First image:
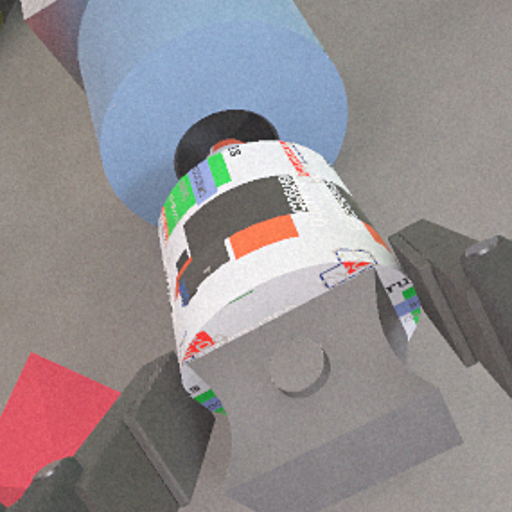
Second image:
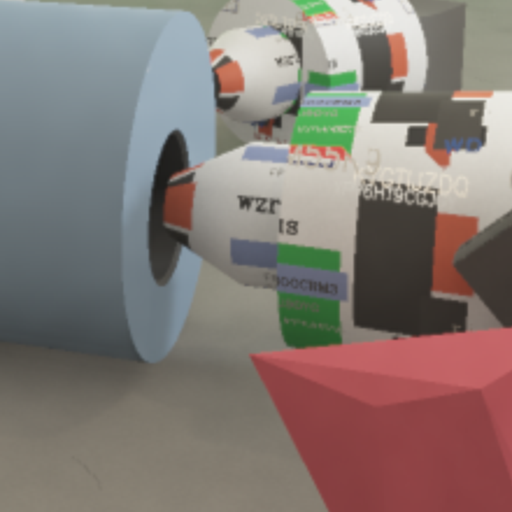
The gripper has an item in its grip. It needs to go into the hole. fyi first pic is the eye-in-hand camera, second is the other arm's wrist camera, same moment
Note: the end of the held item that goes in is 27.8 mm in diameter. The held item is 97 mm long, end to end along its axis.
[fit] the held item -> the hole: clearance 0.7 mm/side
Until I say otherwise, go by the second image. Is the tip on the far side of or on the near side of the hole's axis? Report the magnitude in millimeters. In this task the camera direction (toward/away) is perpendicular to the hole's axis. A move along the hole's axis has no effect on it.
near side, 0.3 mm
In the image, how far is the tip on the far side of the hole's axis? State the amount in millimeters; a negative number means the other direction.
-0.3
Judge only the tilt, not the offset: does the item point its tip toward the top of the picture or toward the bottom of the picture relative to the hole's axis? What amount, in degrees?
0°
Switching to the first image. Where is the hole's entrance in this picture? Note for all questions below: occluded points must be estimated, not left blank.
[228, 157]
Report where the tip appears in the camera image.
[227, 157]
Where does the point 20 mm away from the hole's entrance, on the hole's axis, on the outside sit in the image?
[247, 204]
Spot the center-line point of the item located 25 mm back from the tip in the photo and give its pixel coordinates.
[251, 217]
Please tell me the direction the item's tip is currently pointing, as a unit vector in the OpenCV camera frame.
[-0.31, -0.77, 0.56]
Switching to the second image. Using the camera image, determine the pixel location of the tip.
[172, 205]
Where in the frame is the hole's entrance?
[170, 207]
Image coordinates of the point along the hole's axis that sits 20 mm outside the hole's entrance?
[269, 218]
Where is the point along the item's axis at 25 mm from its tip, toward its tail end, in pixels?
[298, 218]
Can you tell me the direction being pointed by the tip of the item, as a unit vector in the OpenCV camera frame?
[-0.95, -0.06, 0.31]
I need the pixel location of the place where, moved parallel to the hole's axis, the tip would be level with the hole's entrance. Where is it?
[169, 204]
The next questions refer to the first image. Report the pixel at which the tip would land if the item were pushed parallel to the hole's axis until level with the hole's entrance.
[227, 156]
